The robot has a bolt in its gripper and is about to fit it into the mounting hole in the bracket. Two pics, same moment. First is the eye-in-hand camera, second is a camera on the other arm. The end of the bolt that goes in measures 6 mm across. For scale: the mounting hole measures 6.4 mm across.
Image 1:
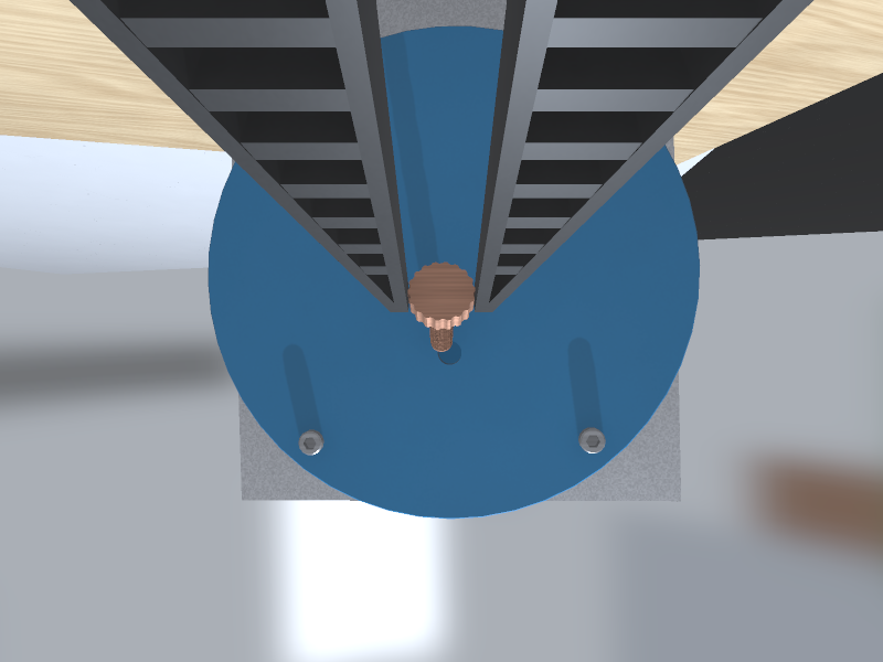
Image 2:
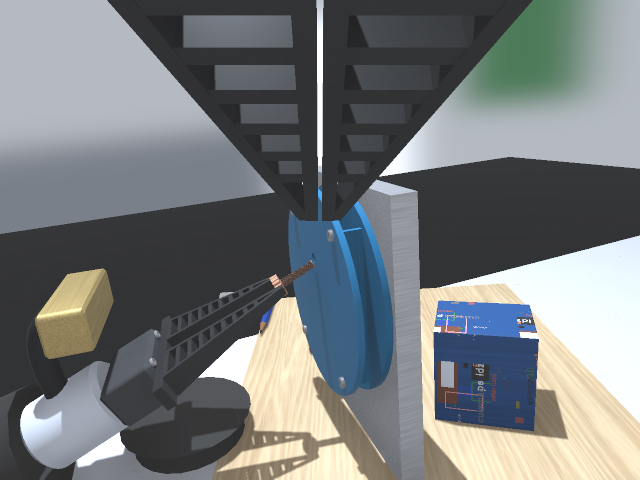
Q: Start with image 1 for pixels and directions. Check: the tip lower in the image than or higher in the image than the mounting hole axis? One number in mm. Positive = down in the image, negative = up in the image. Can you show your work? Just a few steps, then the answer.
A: Tip at [441, 342], mounting hole at [449, 352]
Gap along the axis ≈ 1.3 mm
Pushed straight in, it lands at [441, 341]
Its miss has a component of 10.9 px up in the image
Scale that way ≈ 3.71 px/mm
Offset = 10.9 / 3.71 = 2.9 mm
Answer: -2.9

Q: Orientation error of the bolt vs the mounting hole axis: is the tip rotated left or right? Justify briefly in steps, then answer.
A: Tip at [441, 342]
20 mm back along its center line: [441, 306]
If it were straight, that would be at [435, 345]
The difference has a component of 5.6 px right
At about 4.44 px/mm, that's 5.6 / 4.44 = 1.3 mm
Its rear end leans asin(1.3 / 20) = 4° that way, so its tip points left
Answer: left

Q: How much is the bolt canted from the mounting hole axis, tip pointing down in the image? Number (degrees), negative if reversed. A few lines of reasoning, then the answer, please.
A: Tip at [441, 342]
20 mm back along its center line: [441, 306]
If it were straight, that would be at [435, 345]
The difference has a component of 38.4 px up in the image
At about 4.45 px/mm, that's 38.4 / 4.45 = 8.6 mm
Its rear end leans asin(8.6 / 20) = 25° that way, so its tip points down in the image
Answer: +25

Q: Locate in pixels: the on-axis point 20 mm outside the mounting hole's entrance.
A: [445, 358]

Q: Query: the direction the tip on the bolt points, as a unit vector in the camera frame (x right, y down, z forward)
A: [0.00, 0.42, 0.91]

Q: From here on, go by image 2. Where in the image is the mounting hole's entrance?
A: [313, 257]

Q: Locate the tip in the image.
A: [313, 263]

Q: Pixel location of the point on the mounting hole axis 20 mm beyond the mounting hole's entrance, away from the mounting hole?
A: [282, 263]

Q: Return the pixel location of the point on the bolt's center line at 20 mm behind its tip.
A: [285, 281]

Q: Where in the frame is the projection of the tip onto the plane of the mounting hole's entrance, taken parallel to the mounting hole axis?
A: [315, 263]

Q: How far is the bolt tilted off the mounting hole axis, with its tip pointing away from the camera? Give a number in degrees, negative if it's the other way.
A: -13

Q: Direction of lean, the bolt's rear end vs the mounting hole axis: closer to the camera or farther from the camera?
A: farther
